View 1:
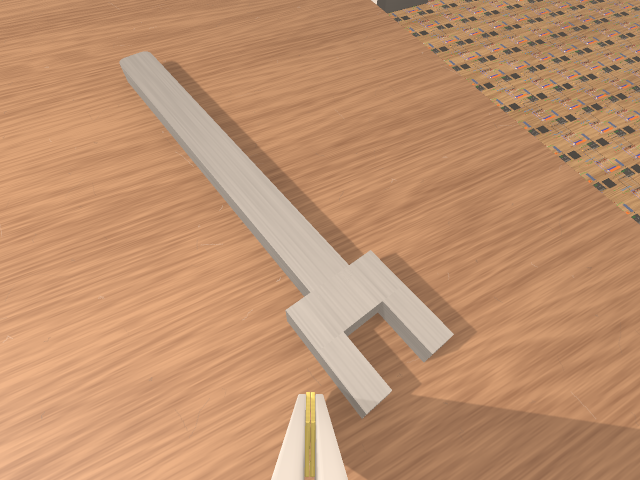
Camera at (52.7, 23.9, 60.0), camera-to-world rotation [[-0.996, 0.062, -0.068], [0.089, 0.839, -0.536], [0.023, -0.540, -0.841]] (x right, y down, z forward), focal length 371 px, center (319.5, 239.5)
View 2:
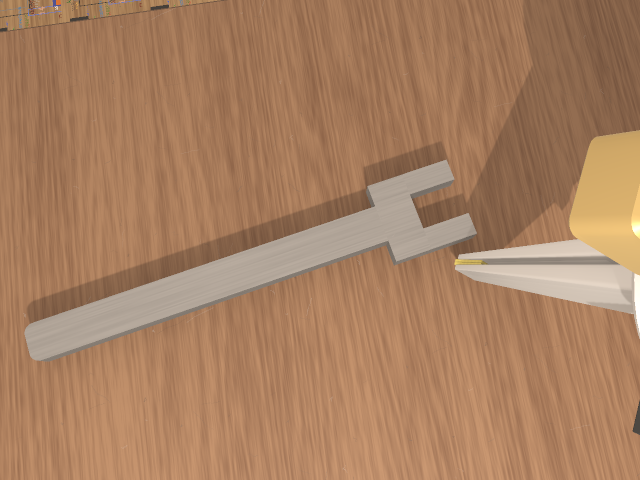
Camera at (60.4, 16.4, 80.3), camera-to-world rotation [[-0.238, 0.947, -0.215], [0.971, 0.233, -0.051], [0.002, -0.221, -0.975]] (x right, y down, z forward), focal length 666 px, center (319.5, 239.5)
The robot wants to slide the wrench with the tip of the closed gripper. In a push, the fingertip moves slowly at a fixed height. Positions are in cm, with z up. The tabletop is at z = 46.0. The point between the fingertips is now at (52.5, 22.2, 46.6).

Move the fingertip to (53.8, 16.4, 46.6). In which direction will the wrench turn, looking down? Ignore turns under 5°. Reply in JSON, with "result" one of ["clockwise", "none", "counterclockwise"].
{"result": "none"}
